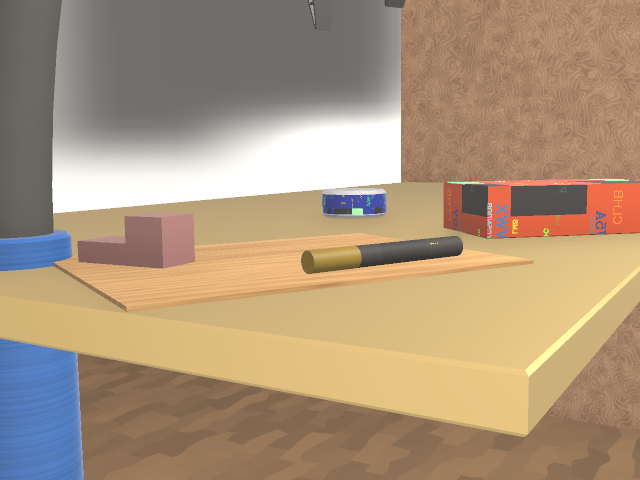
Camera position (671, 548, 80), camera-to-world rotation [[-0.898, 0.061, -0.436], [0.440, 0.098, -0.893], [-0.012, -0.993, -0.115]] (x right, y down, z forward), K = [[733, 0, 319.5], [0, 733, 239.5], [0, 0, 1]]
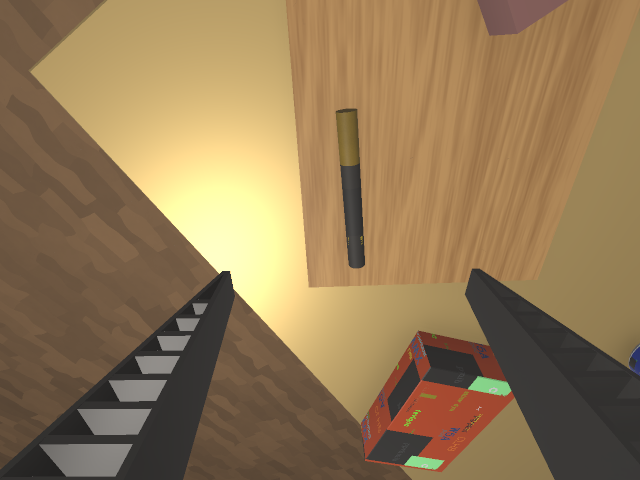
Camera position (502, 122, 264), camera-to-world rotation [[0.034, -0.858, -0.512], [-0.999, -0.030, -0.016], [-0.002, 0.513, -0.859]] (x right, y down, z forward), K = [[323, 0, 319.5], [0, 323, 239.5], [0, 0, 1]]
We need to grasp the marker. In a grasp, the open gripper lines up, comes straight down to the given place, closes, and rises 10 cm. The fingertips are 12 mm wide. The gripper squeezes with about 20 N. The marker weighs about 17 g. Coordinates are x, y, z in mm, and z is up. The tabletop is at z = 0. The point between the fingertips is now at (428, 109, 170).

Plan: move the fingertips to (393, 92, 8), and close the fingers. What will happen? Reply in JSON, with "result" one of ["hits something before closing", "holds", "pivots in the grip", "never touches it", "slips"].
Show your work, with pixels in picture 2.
Open fingertips: (300, 197) and (402, 196)
Their height above the table: 8 mm
Way in: clear.
The fingers overlap it by 8 mm from their tips.
Width at the pads: 16 mm
Once gripped, the pads press on it head-on.
Weight: about 17 g
Center of mass: (352, 196), 1 mm horizontally from the middle of where it's gripped
The pads can hold that.
Answer: {"result": "holds"}

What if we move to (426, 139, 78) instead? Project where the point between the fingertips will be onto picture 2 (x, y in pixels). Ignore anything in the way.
(289, 190)

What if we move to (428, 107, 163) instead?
(352, 272)

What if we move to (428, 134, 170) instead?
(281, 280)

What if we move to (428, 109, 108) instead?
(341, 209)

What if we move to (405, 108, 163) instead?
(346, 315)

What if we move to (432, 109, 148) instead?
(346, 241)

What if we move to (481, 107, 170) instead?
(371, 137)

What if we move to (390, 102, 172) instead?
(360, 356)
